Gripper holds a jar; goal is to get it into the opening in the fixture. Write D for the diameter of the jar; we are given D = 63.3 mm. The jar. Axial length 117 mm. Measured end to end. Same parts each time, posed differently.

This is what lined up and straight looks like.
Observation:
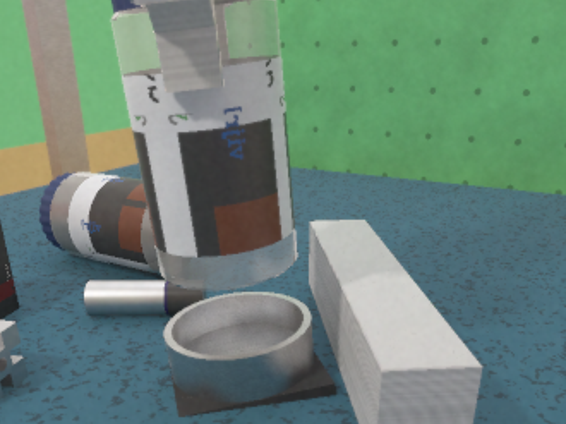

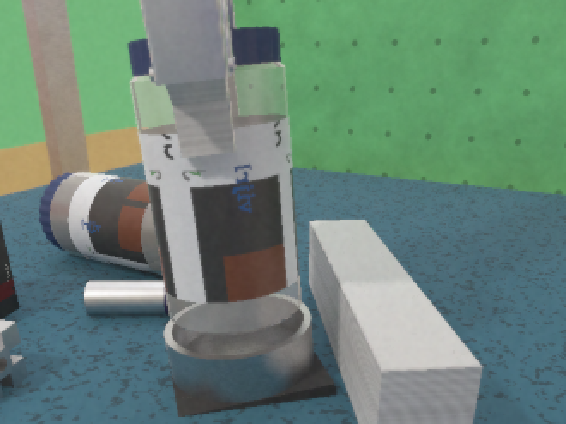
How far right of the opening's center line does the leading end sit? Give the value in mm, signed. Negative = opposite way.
+0.2

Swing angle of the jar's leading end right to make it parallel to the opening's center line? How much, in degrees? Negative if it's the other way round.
+1
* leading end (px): (235,308)

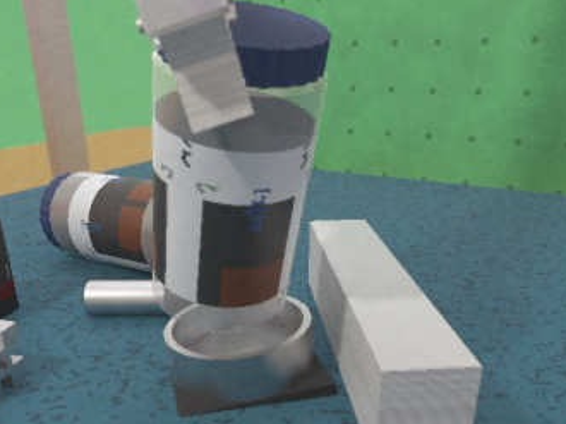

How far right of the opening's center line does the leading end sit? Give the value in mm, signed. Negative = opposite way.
-6.3

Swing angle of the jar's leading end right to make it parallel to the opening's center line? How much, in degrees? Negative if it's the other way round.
+11
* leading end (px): (219,291)

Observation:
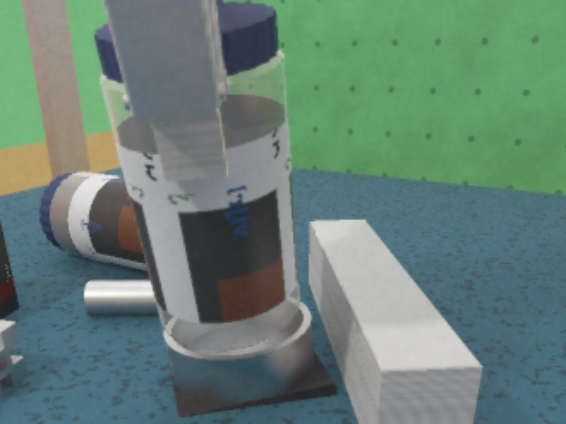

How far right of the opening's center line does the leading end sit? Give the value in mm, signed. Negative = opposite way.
-2.3
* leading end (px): (230,308)

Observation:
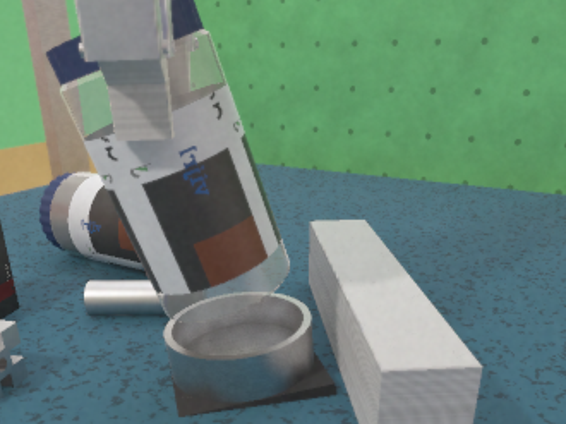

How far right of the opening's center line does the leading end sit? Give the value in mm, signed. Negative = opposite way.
-2.2

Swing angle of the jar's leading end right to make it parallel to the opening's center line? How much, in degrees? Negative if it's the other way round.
-13
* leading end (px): (228,288)

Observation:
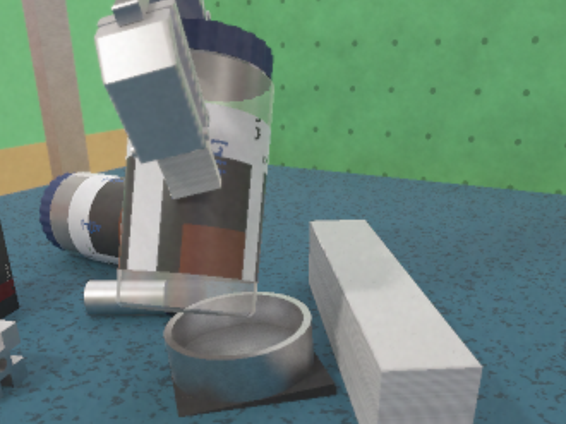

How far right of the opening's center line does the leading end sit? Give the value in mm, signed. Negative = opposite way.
-23.1

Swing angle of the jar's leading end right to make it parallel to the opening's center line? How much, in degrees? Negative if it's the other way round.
+14
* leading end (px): (185,311)

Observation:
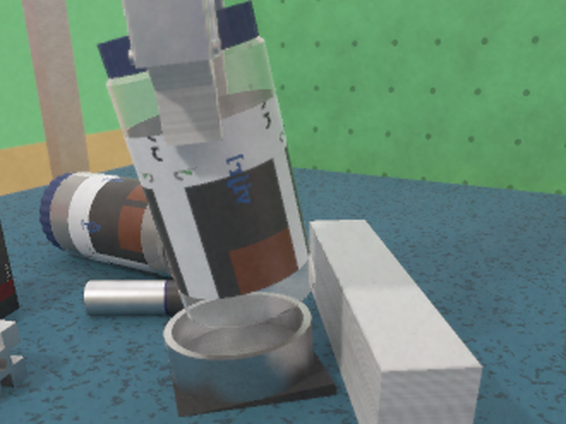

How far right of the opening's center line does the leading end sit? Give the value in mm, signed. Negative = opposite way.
+8.2

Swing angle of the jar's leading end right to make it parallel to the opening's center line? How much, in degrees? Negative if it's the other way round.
-8
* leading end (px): (250,294)
